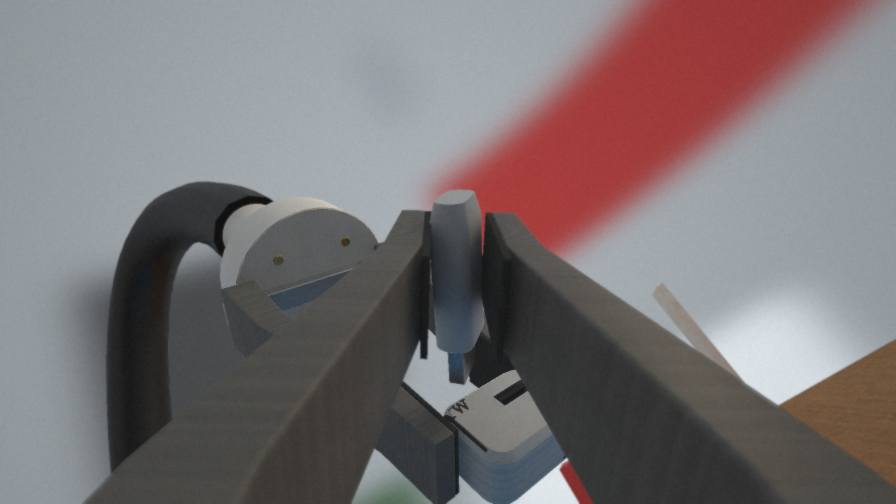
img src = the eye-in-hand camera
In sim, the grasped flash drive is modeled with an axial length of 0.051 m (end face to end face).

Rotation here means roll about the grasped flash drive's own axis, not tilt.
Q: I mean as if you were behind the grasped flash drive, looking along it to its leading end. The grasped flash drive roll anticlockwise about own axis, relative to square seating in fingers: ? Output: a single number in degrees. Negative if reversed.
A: -19
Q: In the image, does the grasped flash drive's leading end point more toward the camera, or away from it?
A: away
